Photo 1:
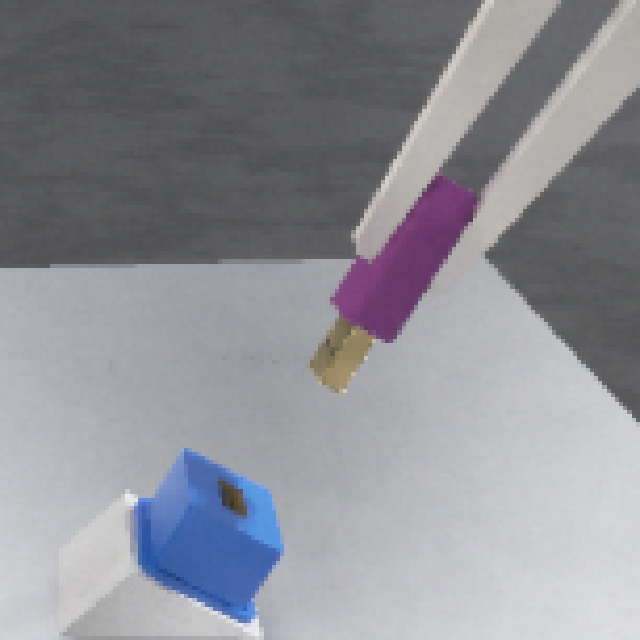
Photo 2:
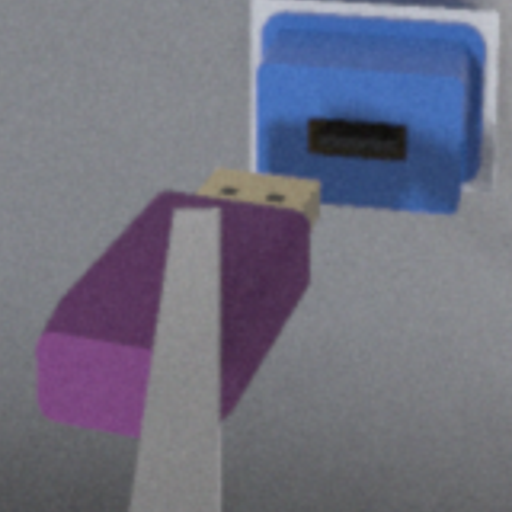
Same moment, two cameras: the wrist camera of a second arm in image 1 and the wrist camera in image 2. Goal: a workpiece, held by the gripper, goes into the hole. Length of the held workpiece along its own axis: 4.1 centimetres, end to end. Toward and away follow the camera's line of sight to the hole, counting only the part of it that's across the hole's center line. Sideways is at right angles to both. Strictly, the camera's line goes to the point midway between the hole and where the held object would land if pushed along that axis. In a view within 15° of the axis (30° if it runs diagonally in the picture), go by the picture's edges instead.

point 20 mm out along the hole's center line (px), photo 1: (290, 407)
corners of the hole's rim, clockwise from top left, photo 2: (307, 116), (408, 123), (407, 162), (307, 154)
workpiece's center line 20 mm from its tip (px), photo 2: (205, 275)
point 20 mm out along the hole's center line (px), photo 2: (333, 210)
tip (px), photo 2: (268, 192)
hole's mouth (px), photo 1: (232, 498)
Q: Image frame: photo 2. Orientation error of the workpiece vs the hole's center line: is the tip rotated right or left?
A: right
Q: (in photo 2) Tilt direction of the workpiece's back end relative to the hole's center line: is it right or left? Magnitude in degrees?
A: 7 deg left
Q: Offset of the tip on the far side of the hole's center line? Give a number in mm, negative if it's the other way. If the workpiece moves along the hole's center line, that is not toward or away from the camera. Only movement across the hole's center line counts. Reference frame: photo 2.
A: -2.1
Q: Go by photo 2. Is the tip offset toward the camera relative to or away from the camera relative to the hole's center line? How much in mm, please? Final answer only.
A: 2.1 mm toward
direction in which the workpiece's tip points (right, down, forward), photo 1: [-0.48, 0.85, 0.21]
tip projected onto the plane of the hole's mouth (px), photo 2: (306, 103)
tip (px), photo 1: (324, 379)
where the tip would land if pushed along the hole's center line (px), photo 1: (250, 493)
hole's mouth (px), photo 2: (357, 139)
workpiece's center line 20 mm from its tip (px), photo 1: (384, 284)
